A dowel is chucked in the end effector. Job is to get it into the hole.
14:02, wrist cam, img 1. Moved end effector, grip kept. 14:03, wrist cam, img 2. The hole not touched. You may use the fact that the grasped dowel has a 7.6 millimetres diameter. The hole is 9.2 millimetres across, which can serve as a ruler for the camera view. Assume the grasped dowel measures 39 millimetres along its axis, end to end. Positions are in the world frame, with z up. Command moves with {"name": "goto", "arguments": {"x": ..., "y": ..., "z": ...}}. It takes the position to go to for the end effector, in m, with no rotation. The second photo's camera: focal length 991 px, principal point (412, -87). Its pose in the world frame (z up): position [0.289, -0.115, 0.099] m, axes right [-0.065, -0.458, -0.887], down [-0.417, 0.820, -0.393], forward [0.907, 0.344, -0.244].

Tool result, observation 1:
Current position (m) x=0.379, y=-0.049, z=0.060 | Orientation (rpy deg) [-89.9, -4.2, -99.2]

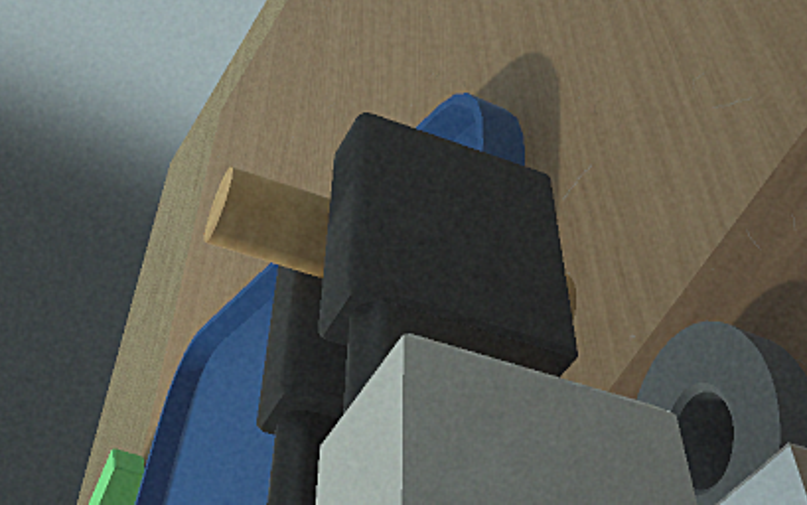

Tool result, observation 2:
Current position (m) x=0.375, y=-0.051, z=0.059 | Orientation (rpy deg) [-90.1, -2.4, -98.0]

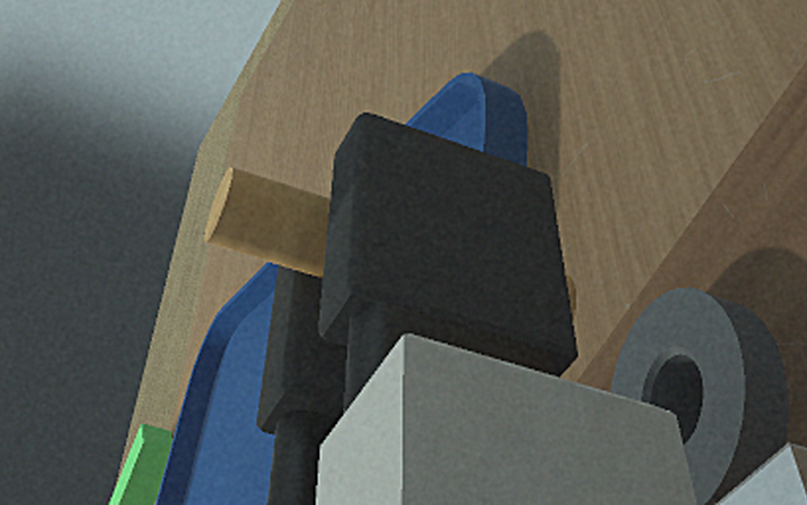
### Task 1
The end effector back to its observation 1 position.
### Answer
{"name": "goto", "arguments": {"x": 0.379, "y": -0.049, "z": 0.060}}
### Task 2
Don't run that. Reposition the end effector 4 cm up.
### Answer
{"name": "goto", "arguments": {"x": 0.375, "y": -0.051, "z": 0.099}}
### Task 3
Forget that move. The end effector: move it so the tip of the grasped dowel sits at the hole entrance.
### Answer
{"name": "goto", "arguments": {"x": 0.369, "y": -0.050, "z": 0.046}}
